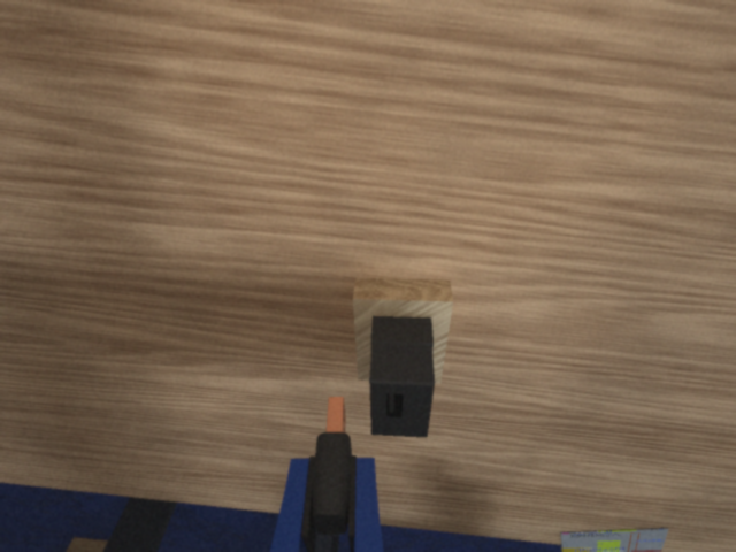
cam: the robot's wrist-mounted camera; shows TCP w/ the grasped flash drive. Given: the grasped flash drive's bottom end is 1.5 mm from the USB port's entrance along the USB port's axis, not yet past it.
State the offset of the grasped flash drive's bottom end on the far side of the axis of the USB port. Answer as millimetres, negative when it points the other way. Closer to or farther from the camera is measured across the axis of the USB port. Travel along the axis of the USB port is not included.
1.0
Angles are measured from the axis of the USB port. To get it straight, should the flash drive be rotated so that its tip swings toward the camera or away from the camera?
Away from the camera
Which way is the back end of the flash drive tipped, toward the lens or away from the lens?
Away from the lens
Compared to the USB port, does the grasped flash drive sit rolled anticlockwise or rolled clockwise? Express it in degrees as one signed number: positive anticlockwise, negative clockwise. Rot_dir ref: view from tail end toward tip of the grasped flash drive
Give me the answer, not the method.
-1
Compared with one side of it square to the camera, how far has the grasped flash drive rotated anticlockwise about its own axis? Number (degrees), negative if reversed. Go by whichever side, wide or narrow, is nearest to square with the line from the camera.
5
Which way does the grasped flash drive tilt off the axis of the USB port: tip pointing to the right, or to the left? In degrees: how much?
Left, 4°
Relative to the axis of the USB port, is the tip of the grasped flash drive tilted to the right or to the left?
Left
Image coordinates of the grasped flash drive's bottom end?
(337, 407)
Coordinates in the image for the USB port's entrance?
(394, 405)
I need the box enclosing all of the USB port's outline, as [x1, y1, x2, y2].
[386, 393, 403, 417]
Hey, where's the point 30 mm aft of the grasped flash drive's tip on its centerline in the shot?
(331, 519)
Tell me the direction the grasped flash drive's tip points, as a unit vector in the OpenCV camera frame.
[-0.01, -0.66, 0.75]
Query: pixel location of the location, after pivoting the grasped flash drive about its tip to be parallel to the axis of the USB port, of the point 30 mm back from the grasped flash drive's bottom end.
(321, 517)
